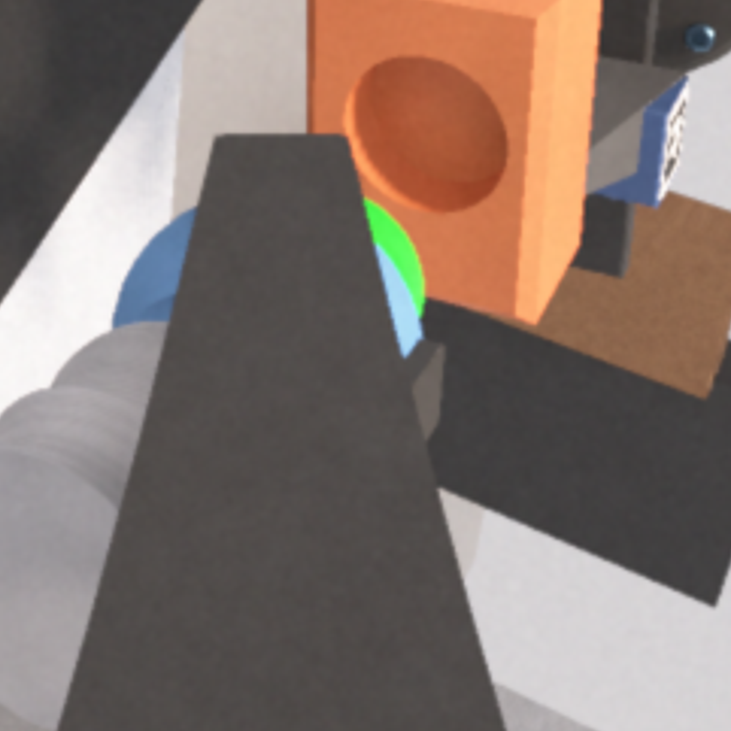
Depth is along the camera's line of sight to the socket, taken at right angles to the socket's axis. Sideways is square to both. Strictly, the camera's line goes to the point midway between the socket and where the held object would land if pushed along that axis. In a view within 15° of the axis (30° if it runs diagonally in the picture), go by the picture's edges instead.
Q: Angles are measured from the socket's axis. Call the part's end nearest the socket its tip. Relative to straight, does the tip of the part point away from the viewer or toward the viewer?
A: away

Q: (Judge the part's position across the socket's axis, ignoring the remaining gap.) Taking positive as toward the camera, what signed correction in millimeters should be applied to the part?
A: +4.7 mm

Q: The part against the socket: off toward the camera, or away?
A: away
